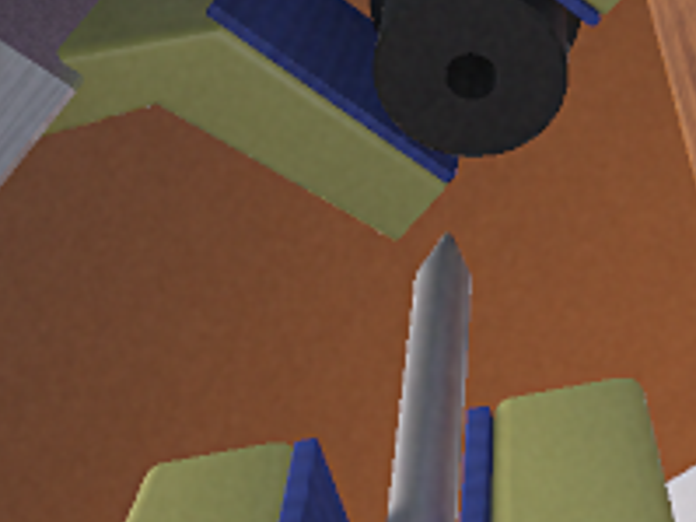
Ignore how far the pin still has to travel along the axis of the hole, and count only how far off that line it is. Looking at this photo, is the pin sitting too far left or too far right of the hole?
It's sitting too far left.
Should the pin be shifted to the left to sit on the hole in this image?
No
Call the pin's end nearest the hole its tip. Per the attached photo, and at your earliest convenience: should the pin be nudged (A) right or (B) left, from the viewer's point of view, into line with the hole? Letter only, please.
A
